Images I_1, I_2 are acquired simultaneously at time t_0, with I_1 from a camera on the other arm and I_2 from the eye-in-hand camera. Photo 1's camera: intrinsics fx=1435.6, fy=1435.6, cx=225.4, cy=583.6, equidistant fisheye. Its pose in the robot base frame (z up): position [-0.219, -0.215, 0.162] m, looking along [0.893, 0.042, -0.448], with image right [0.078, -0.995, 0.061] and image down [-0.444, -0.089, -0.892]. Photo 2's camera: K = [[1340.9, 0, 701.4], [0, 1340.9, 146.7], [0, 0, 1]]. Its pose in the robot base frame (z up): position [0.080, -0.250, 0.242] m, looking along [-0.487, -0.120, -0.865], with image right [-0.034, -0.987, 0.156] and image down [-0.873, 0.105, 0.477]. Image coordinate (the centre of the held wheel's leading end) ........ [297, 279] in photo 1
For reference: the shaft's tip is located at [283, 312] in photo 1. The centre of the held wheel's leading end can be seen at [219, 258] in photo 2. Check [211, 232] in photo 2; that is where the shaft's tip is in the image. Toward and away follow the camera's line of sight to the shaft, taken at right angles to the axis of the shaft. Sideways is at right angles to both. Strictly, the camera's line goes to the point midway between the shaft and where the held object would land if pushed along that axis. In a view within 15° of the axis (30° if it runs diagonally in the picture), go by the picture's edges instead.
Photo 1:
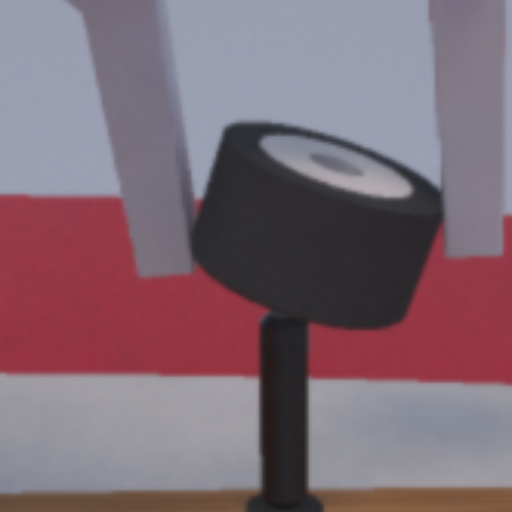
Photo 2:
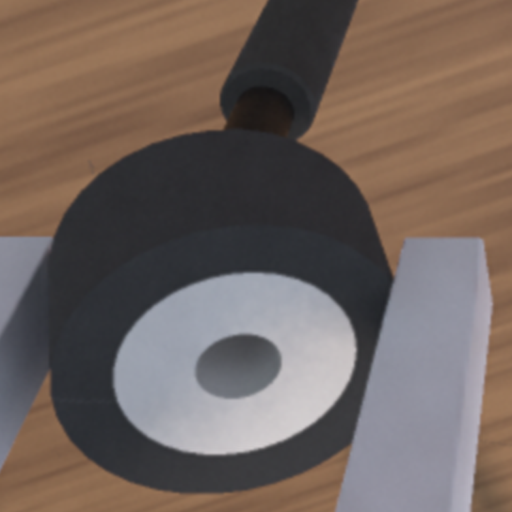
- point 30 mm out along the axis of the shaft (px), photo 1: [282, 121]
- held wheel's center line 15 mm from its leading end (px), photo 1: [327, 190]
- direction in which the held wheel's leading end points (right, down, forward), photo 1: [-0.28, 0.81, 0.52]
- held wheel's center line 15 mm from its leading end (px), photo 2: [234, 340]
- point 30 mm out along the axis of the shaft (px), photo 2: [137, 397]
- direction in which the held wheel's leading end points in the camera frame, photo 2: [-0.38, -0.51, 0.77]
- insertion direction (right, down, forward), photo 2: [-0.08, -0.48, 0.87]
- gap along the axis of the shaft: 5.4 mm
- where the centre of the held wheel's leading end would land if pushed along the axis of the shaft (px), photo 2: [230, 233]
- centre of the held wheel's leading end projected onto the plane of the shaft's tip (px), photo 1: [297, 313]

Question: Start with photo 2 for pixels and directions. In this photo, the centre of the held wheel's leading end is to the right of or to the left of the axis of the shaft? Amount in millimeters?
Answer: right, 2.0 mm

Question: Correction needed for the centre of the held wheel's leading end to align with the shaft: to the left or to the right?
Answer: left
